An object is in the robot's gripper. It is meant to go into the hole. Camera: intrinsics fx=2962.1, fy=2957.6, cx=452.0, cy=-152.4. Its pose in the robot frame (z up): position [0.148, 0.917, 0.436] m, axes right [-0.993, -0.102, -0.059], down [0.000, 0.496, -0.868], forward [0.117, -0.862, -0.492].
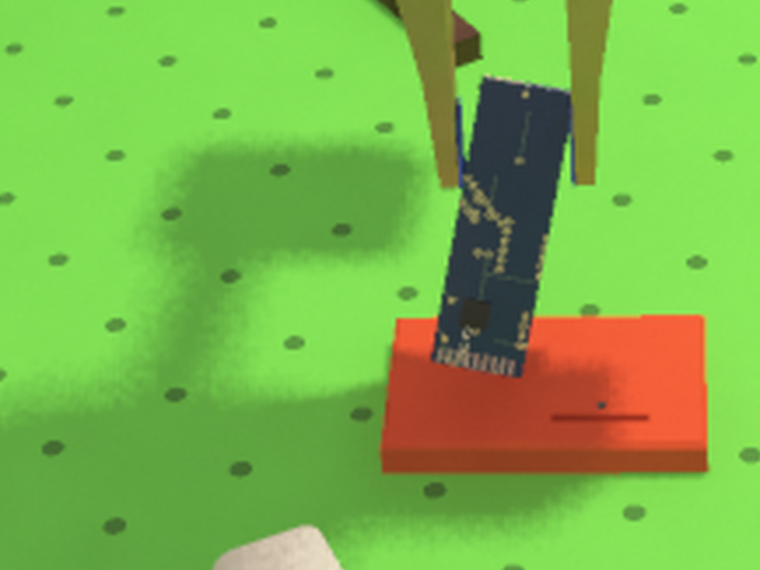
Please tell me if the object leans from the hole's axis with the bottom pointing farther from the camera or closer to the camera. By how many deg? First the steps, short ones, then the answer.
If it were straight, the object would be seen about 50° from end-on
It's seen about 68° from end-on
Its back end leans 68 - 50 = 18° farther from the camera, so its bottom points closer to the camera
Final answer: 18° closer
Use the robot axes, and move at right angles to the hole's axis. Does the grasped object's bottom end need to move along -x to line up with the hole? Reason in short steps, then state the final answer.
Move right ≈ 26.9 mm, along [-0.99, -0.11, 0.00]
Move farther from the camera ≈ -15.6 mm, along [0.11, -0.99, 0.00]
x: 26.9 × -0.99 + -15.6 × 0.11 = -28.3 mm
Final answer: Yes
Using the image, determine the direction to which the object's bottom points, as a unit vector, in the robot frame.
[0.19, 0.31, -0.93]
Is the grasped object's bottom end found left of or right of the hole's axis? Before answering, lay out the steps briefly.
Bottom at [475, 369], hole at [600, 417]
Gap along the axis ≈ 2.4 mm
Pushed straight in, it lands at [476, 377]
Its miss has a component of 122.0 px left
Scale that way ≈ 4.54 px/mm
Offset = 122.0 / 4.54 = 26.9 mm
Final answer: Left
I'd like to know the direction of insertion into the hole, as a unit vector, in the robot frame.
[0.00, 0.00, -1.00]
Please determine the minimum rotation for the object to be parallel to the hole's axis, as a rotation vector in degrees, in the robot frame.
[-18, 11, 0]
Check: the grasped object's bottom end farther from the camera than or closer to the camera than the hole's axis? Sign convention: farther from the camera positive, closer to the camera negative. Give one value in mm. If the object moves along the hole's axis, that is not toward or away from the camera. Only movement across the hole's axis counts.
15.6
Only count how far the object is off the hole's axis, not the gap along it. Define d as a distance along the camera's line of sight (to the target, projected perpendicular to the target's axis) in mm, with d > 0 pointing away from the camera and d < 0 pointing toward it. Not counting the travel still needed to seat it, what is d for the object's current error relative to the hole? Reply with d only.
15.6
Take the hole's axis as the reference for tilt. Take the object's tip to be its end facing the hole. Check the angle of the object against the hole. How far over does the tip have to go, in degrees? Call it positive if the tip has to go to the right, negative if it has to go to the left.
+13°
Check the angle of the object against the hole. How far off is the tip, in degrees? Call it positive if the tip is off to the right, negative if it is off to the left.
-13°
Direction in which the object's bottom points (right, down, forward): [-0.17, 0.96, 0.21]
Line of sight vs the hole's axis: 49°
